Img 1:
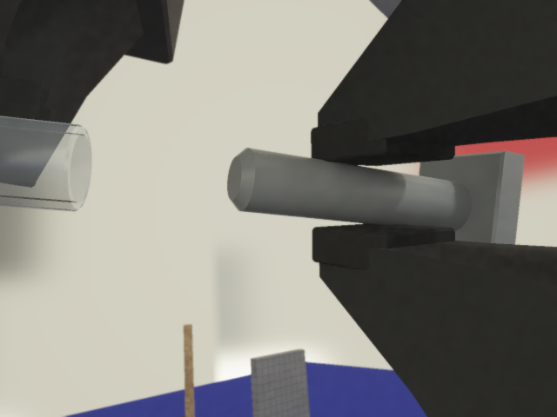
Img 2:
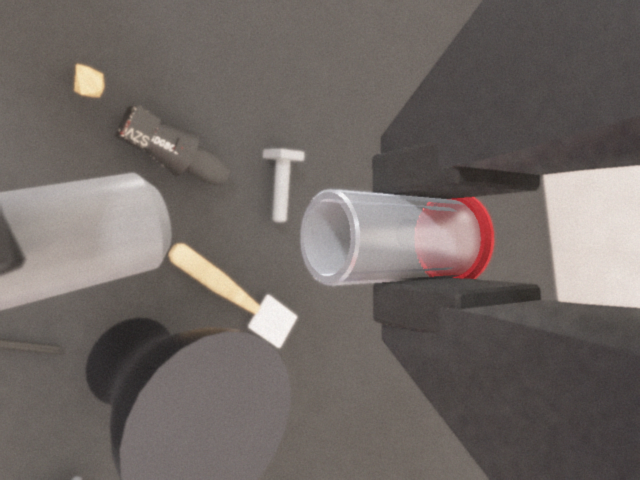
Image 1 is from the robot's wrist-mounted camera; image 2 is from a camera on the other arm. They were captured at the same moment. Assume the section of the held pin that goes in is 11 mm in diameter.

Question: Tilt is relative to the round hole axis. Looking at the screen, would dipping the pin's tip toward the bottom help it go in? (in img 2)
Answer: Yes

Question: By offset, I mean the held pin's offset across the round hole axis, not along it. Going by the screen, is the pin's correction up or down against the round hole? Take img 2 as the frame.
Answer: The correction is down on the screen.
